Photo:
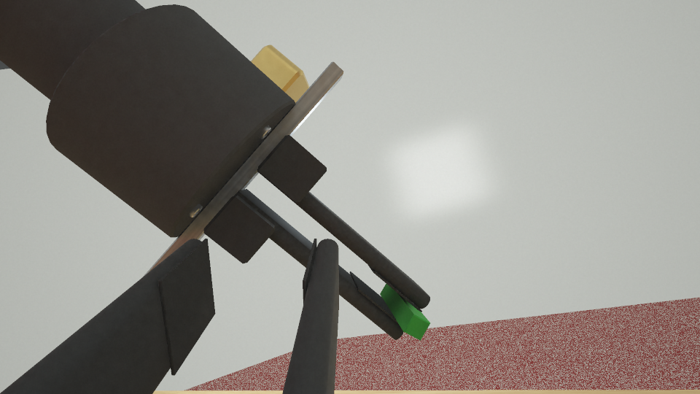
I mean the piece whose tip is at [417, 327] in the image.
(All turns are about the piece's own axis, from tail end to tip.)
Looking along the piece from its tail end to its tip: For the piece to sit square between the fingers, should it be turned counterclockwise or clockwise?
Counterclockwise
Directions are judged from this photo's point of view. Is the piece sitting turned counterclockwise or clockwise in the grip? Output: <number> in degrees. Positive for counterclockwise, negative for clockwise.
11
